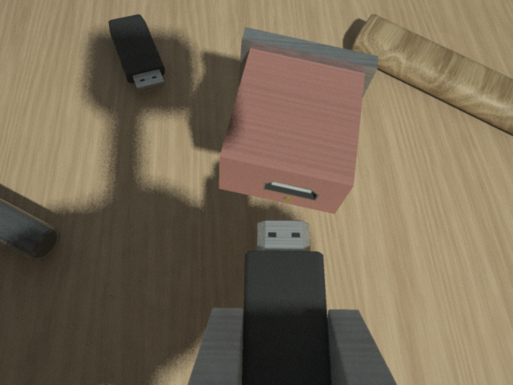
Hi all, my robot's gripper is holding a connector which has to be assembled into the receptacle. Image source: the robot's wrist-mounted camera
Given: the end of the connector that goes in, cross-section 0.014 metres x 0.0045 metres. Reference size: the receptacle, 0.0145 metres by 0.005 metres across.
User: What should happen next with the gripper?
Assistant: Swing the connector's back end 11° left, pivoting on its tip. Roll it 5° clockwise, as seen from its back end. Shift the connector 2.9 mm to the near side. Then guide it straight in.

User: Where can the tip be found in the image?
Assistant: (283, 223)

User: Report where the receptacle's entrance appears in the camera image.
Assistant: (290, 190)

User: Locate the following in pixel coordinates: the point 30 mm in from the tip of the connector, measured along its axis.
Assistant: (285, 339)

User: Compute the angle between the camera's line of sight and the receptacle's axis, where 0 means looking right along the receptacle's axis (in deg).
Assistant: 62°

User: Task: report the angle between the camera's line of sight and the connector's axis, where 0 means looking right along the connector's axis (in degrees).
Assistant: 68°

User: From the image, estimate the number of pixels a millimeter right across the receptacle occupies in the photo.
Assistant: 3.6

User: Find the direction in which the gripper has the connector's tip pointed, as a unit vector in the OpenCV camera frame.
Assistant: [0.01, -0.90, 0.45]

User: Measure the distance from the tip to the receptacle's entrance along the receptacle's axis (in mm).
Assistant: 8.8 mm

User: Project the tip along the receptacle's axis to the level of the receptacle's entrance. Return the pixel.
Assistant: (288, 194)

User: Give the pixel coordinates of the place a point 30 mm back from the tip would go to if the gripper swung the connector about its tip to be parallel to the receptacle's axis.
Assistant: (262, 336)
